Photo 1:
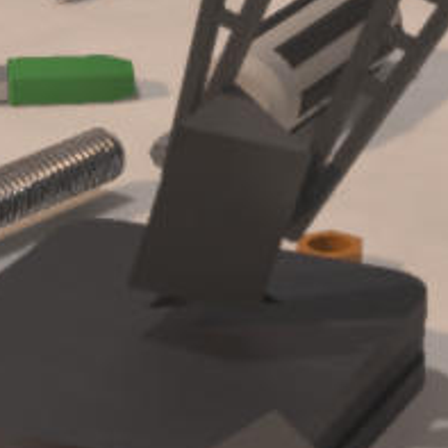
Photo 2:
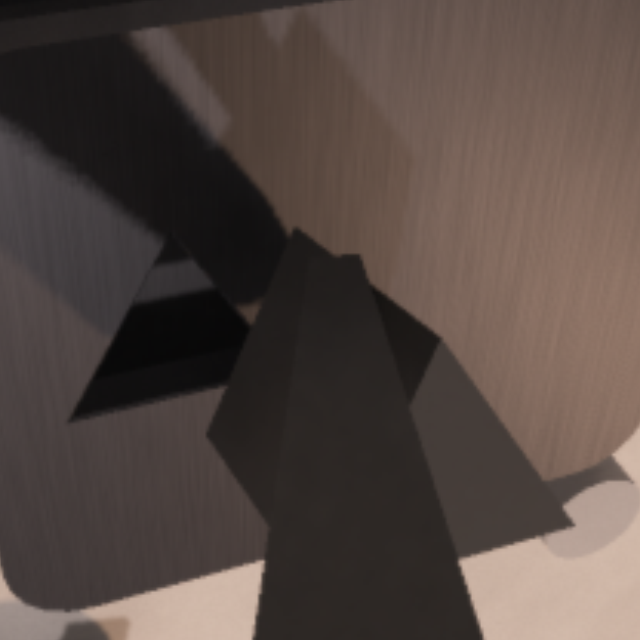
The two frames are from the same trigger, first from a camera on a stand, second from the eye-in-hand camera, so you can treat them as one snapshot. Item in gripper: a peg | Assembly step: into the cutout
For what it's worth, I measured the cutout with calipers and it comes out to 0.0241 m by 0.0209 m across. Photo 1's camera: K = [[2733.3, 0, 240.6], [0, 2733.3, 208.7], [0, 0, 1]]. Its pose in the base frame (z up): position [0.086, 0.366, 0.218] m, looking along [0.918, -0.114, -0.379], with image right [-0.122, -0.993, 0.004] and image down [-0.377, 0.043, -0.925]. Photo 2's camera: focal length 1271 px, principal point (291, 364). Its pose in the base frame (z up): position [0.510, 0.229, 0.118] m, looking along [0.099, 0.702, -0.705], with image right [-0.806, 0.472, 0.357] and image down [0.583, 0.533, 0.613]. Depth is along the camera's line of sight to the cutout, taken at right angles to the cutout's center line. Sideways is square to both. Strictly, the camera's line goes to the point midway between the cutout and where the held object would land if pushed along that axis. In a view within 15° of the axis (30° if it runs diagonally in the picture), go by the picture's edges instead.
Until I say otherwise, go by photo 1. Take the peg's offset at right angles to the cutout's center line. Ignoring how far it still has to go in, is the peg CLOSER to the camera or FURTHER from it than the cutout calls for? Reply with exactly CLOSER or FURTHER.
CLOSER

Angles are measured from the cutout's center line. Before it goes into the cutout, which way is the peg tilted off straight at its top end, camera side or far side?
Camera side

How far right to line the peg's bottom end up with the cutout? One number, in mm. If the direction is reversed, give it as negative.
+3.9

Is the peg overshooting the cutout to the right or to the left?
left
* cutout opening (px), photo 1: (212, 288)
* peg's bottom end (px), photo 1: (190, 279)
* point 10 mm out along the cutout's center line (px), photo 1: (212, 237)
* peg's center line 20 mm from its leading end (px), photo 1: (221, 183)
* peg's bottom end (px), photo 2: (306, 350)
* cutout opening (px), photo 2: (177, 345)
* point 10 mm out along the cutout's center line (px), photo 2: (207, 405)
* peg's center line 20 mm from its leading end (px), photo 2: (385, 428)
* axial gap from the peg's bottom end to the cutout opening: 6.7 mm
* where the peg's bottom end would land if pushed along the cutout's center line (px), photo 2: (283, 312)
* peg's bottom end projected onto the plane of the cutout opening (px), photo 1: (190, 314)
